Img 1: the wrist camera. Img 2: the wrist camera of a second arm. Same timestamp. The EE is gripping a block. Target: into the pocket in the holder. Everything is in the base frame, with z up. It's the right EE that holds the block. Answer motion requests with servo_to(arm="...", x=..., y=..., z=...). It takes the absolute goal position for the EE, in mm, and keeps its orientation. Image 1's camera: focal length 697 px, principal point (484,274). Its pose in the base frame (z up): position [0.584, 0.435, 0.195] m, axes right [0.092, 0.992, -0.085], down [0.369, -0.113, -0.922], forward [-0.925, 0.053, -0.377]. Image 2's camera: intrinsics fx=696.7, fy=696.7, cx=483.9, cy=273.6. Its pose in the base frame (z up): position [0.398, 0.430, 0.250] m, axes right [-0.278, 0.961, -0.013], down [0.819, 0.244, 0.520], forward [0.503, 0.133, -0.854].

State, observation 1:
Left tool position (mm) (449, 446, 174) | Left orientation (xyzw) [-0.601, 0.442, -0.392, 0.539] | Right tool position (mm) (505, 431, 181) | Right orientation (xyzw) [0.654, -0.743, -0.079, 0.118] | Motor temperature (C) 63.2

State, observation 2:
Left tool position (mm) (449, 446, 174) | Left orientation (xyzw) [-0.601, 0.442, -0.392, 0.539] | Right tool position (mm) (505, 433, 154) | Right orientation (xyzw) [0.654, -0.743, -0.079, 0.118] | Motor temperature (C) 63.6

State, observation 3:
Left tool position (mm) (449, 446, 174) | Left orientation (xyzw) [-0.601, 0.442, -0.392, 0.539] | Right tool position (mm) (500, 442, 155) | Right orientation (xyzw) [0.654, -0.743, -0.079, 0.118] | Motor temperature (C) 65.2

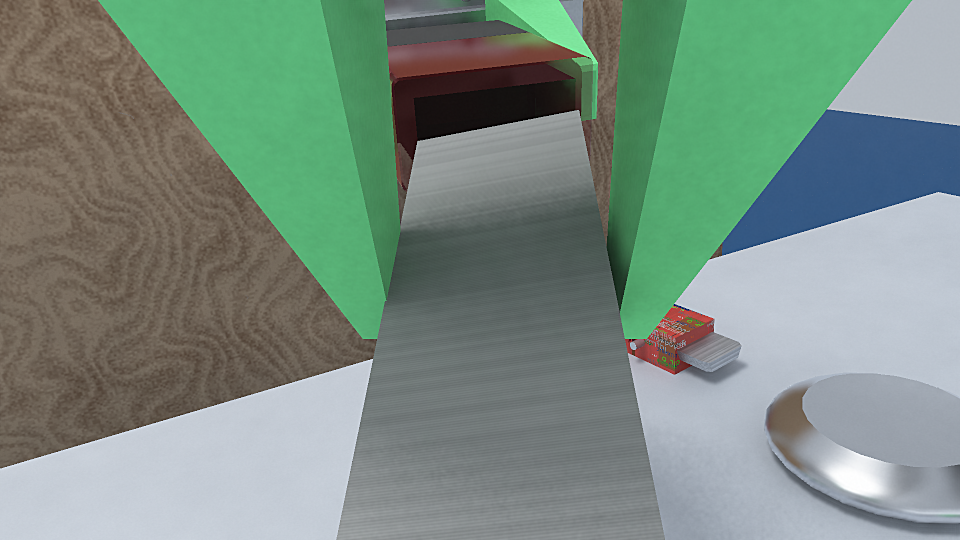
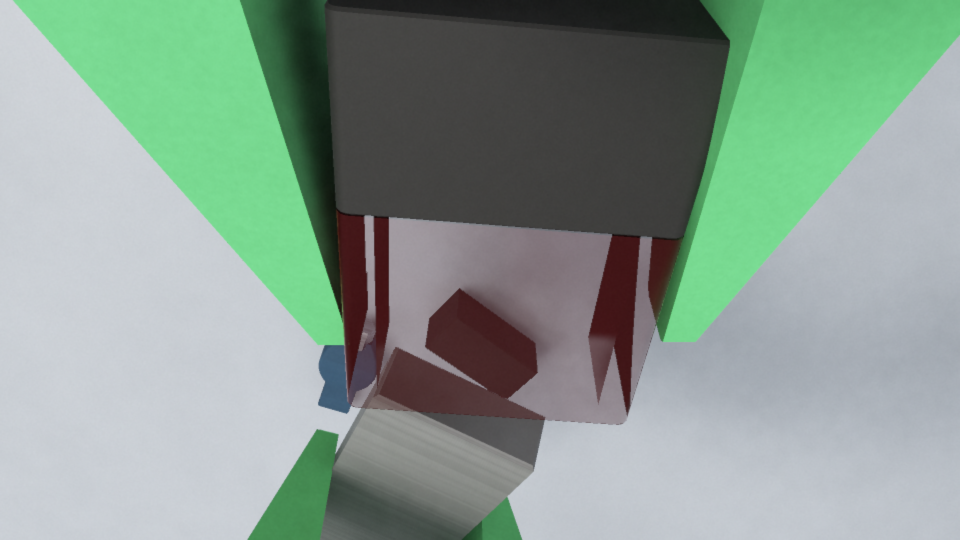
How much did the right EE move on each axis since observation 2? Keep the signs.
(-5, 9, 1)
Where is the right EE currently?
(500, 442, 155)
